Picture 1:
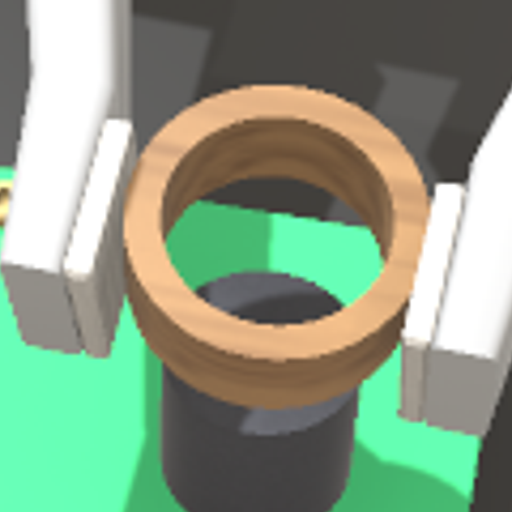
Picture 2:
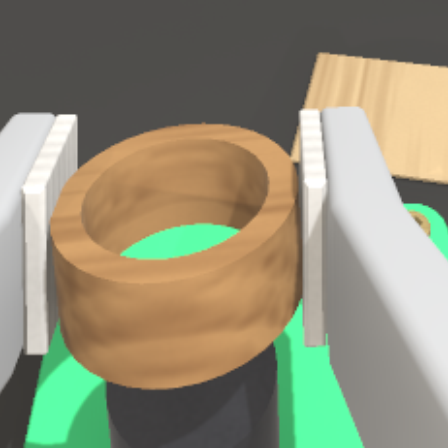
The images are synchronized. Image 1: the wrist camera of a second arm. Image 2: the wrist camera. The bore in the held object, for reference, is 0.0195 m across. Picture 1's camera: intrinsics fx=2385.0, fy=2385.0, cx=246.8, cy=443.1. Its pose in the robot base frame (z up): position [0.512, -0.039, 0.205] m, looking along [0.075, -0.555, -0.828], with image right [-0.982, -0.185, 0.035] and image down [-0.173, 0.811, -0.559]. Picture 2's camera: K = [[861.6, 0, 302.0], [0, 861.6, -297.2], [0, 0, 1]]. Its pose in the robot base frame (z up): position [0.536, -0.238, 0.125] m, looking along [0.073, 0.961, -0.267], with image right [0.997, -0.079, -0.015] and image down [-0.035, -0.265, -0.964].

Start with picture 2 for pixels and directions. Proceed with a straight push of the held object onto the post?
Not yet. Tilt the held object's tail end 12° closer to the camera, pivoting on its lower end. Then guide it straight on.
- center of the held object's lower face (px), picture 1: (271, 275)
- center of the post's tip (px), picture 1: (263, 350)
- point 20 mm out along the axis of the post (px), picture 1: (273, 209)
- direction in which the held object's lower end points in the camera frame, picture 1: [-0.04, 0.38, 0.92]
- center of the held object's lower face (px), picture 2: (184, 286)
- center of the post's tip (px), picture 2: (192, 369)
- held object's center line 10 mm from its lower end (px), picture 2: (176, 196)
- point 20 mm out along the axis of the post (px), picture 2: (182, 222)
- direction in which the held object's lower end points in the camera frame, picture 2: [0.07, 0.99, 0.07]
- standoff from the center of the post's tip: 11.4 mm
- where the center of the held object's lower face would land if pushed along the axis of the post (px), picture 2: (189, 368)
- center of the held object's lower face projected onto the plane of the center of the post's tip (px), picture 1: (266, 352)
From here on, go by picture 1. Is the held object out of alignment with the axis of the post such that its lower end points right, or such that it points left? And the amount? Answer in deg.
left, 1°
